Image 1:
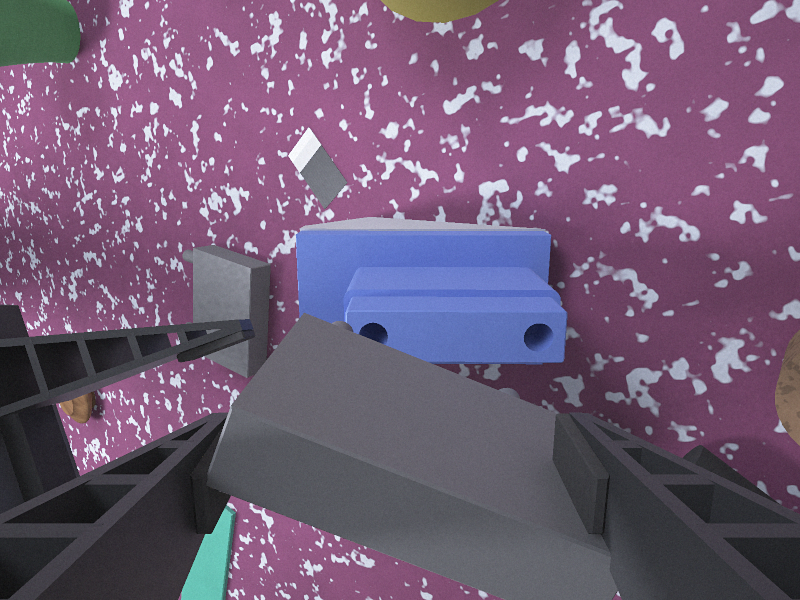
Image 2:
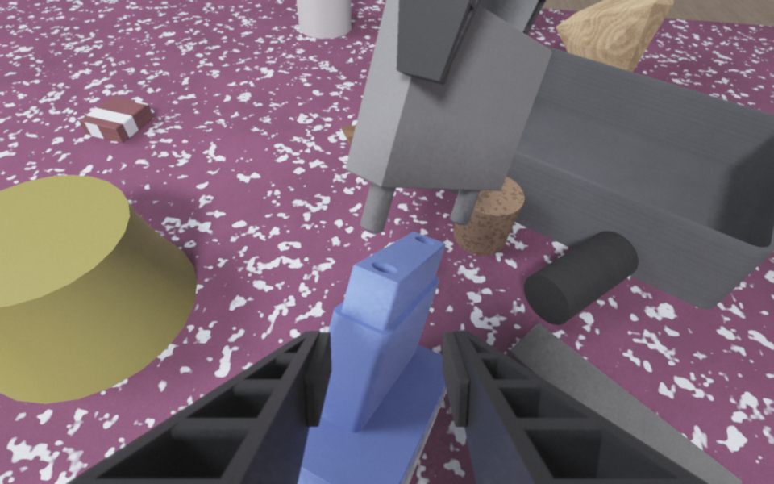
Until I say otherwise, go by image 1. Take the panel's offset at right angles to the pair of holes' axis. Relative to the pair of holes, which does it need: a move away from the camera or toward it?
toward

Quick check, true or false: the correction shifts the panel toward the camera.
True

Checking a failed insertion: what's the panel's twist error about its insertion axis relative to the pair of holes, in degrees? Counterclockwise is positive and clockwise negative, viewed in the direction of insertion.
-22°

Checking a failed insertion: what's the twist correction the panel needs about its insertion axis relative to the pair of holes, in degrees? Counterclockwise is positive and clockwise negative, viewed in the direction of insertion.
22°

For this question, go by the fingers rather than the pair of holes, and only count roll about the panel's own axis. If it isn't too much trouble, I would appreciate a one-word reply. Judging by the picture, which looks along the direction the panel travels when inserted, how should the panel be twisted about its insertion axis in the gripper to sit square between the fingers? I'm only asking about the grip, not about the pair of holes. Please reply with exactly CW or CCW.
CCW

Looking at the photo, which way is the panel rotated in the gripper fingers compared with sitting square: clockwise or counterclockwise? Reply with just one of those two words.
clockwise

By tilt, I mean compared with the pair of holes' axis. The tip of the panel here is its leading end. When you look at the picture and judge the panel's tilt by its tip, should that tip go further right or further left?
The tip should go further left.

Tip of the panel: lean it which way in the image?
Left

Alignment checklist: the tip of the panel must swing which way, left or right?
left

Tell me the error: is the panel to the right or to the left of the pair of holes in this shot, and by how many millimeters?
To the left, 8.8 millimeters

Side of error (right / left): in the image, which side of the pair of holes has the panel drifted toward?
Left

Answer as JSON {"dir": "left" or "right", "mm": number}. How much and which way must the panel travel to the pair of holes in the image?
{"dir": "right", "mm": 8.8}
